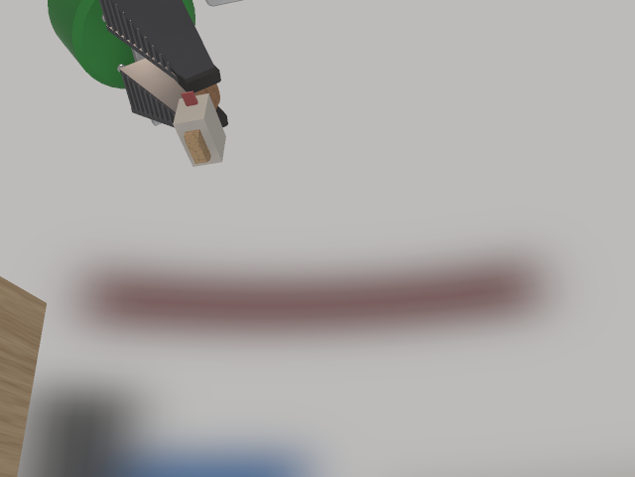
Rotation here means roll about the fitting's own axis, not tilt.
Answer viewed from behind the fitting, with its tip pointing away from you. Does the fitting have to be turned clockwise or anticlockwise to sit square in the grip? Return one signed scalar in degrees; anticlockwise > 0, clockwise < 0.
+11
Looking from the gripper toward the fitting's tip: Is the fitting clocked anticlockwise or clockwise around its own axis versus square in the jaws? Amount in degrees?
clockwise, 11°
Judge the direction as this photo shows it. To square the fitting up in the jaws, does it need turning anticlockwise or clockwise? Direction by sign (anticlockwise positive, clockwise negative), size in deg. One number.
-11
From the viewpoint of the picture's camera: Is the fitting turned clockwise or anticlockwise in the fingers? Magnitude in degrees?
anticlockwise, 11°
